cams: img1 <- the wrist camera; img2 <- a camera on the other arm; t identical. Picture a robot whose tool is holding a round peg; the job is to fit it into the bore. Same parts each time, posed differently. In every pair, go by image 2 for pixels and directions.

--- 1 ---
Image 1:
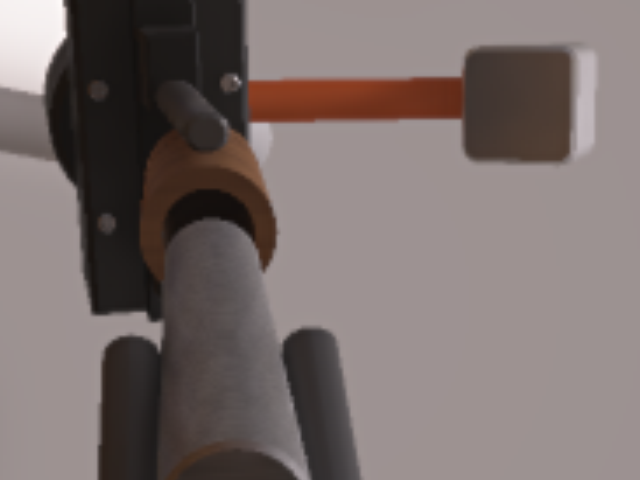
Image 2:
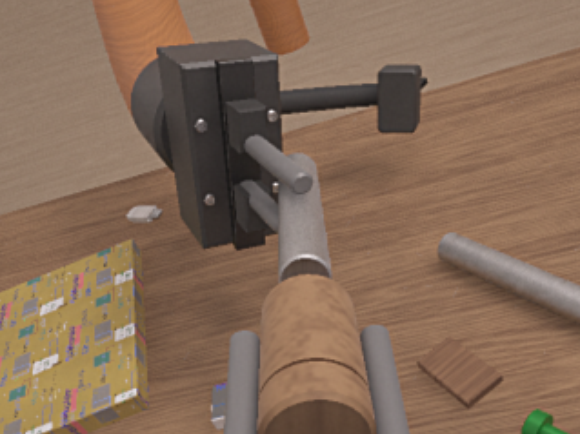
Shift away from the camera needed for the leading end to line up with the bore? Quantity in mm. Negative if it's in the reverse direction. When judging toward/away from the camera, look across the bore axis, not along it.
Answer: 0.0

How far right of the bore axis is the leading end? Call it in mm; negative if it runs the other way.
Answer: 0.0

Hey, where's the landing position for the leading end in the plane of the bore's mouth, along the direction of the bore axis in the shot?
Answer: [308, 315]

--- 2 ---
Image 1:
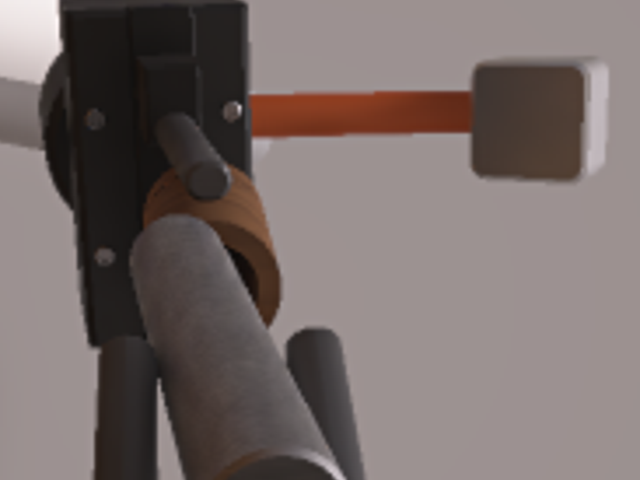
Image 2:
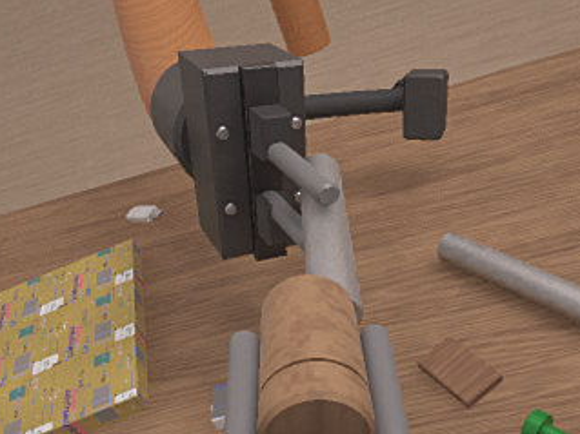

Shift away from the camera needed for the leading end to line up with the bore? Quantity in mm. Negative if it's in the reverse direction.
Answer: -6.3

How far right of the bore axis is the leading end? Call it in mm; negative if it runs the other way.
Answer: 8.0

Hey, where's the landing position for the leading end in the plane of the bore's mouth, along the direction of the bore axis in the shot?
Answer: [337, 330]

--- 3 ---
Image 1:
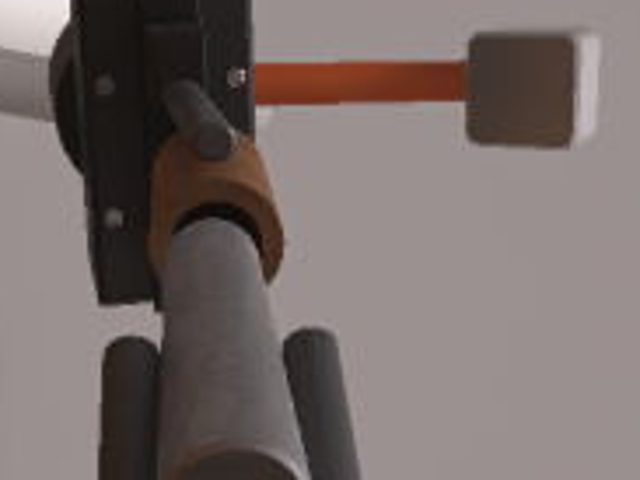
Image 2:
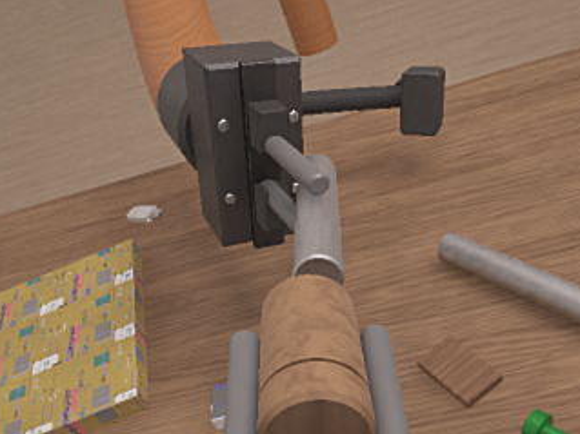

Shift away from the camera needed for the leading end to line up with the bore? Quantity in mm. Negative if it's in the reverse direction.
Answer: -1.8

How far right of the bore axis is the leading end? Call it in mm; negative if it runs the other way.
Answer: 4.0

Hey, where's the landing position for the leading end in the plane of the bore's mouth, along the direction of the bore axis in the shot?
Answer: [322, 319]
